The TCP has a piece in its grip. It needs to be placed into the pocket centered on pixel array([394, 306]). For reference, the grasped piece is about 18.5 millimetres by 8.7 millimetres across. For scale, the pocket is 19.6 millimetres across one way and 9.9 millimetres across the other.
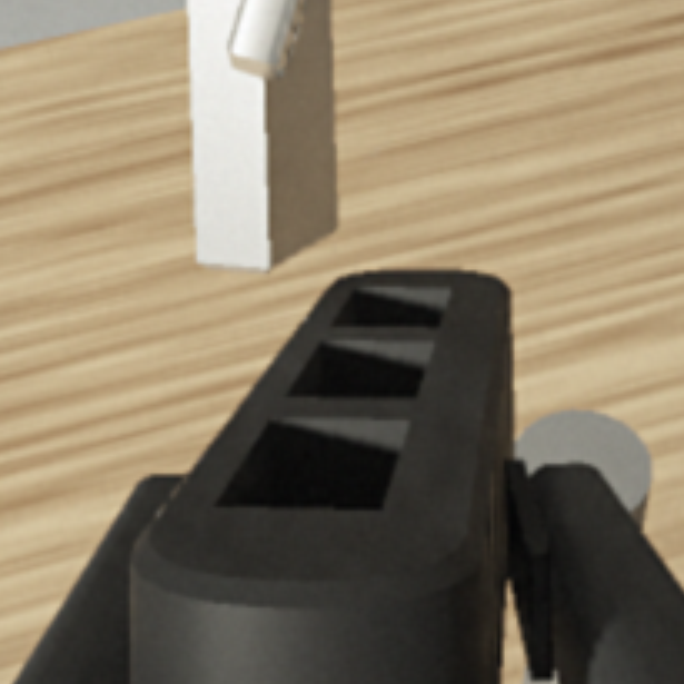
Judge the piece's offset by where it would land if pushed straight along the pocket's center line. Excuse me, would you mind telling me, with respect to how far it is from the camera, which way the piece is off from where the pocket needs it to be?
Too far from the camera

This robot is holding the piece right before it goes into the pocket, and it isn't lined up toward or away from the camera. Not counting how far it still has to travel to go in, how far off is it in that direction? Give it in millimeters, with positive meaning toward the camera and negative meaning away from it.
-27.2 mm

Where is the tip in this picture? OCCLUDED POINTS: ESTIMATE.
(270, 252)

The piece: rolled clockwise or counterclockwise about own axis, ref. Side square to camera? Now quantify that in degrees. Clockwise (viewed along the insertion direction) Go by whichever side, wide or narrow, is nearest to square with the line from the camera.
clockwise, 27 degrees

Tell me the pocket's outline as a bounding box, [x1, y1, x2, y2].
[329, 287, 451, 327]

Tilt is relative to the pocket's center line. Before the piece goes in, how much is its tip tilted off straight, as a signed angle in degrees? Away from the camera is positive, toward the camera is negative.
+6°

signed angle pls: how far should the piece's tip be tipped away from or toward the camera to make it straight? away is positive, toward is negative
-6°

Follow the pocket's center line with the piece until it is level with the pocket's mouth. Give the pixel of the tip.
(271, 262)

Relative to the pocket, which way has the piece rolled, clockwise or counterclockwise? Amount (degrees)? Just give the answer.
clockwise, 17 degrees

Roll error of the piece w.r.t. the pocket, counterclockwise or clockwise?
clockwise

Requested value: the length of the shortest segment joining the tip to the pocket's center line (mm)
30.0 mm
